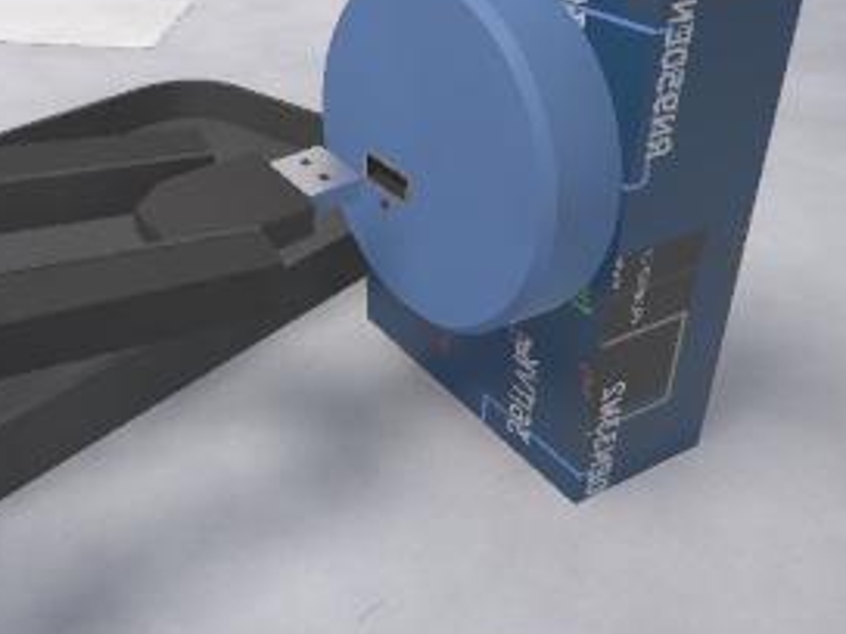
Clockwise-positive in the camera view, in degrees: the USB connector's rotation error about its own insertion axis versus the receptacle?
8°
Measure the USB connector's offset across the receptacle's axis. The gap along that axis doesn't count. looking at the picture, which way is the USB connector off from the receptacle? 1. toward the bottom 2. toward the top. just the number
2
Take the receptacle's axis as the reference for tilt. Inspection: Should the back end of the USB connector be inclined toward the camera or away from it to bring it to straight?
The back end should be inclined 4° away from the camera.
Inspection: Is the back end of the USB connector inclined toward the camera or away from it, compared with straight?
The back end is inclined 4° toward the camera.
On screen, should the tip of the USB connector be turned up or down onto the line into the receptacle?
down
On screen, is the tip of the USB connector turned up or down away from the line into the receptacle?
up
